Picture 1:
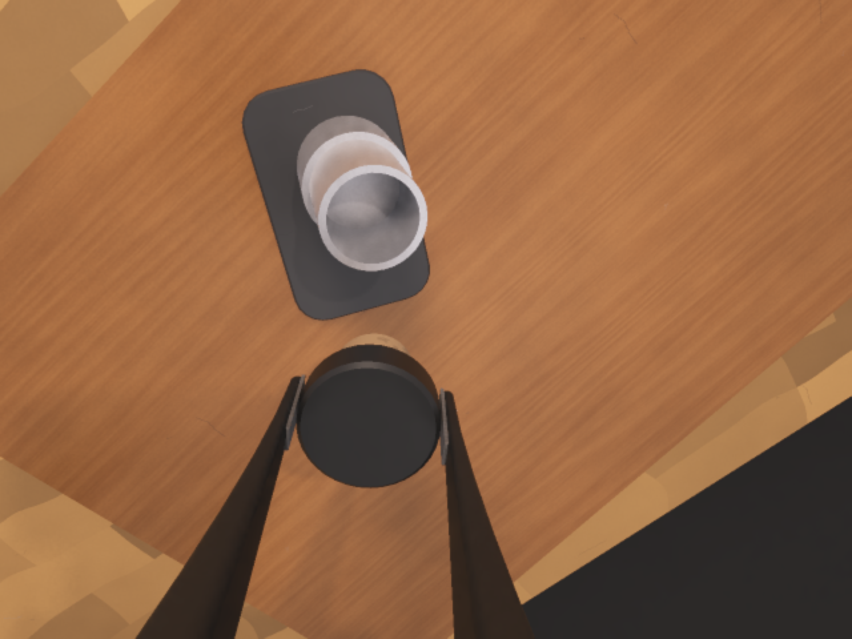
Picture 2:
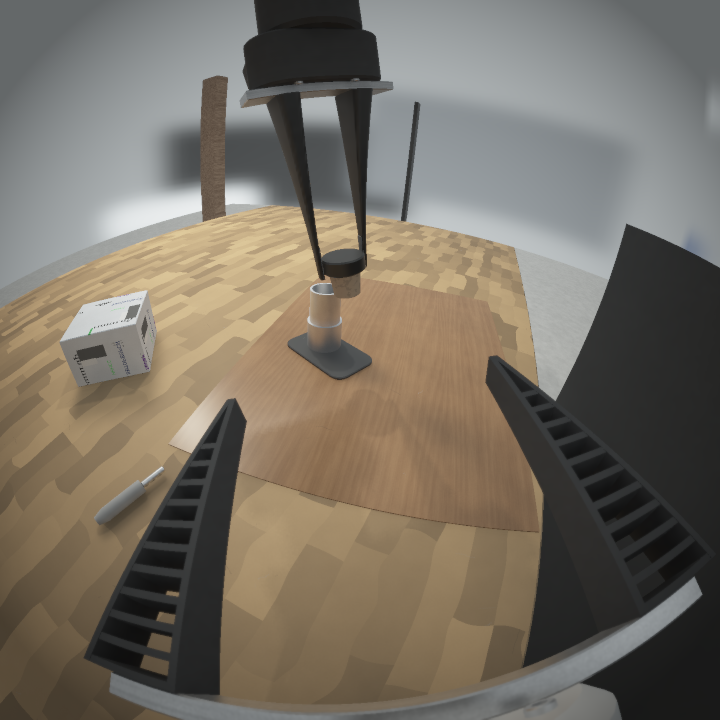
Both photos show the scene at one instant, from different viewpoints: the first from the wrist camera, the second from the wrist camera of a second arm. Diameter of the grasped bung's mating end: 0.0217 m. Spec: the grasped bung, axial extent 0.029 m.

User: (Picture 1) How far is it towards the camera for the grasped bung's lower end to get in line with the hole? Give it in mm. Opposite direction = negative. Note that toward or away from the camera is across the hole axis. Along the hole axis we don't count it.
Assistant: +32.5
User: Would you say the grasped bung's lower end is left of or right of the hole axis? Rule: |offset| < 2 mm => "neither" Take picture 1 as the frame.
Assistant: left
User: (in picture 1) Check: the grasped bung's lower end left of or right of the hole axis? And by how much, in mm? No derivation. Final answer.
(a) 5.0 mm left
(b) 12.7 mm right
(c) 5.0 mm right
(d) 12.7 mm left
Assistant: d
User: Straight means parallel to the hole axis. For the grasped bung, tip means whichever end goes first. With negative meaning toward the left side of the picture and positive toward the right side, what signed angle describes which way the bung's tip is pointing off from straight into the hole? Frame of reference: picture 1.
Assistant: +9.4°
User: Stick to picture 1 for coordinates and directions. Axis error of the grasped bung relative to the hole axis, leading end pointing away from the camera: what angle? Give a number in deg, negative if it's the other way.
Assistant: +6.3
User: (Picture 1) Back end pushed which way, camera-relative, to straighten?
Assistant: Away from the camera.
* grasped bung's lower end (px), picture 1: (374, 369)
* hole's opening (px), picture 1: (373, 219)
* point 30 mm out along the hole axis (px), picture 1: (395, 263)
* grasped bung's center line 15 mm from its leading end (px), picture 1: (371, 398)
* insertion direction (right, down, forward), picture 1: [-0.21, -0.41, 0.89]
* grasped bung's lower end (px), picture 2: (347, 292)
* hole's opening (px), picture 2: (325, 288)
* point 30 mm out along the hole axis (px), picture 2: (327, 253)
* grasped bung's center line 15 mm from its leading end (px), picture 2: (344, 273)
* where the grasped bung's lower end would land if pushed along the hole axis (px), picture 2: (346, 305)
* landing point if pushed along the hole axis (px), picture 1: (368, 350)
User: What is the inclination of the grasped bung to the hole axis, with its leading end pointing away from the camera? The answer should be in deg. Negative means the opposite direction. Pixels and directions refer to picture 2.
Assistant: +3.2
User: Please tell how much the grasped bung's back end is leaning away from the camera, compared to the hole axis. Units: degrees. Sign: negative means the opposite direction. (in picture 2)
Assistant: -3.2
